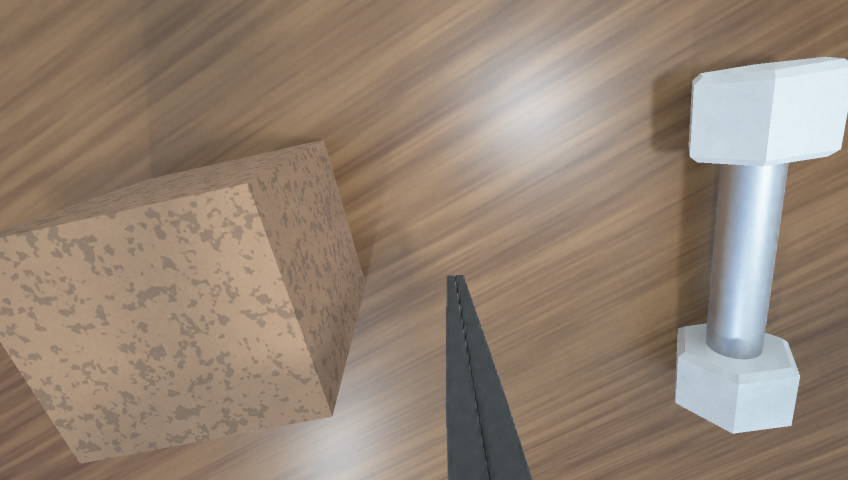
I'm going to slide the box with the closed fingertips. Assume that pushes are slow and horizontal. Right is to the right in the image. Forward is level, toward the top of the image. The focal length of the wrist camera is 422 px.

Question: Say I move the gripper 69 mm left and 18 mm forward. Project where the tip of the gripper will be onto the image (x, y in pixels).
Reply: (271, 247)

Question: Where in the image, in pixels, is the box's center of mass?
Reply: (223, 273)

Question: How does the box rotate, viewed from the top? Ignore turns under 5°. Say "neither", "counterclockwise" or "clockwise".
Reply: counterclockwise

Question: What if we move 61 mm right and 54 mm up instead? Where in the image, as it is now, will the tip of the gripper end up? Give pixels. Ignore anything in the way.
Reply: (695, 375)

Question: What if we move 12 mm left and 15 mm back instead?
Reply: (425, 322)

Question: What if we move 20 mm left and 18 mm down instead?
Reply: (405, 270)

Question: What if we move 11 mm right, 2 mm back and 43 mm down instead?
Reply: (470, 253)

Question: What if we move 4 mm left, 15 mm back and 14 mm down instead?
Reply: (441, 307)

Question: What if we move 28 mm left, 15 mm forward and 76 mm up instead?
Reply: (355, 386)

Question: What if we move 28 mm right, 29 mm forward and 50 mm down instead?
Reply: (506, 187)

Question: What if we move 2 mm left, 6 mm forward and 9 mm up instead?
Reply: (451, 286)
